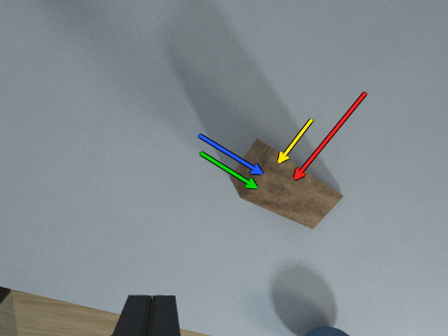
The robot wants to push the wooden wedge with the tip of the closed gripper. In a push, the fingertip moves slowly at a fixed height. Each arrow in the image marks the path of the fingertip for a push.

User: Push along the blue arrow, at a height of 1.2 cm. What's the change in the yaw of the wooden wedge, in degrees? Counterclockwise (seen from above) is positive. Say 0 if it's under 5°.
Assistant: 0
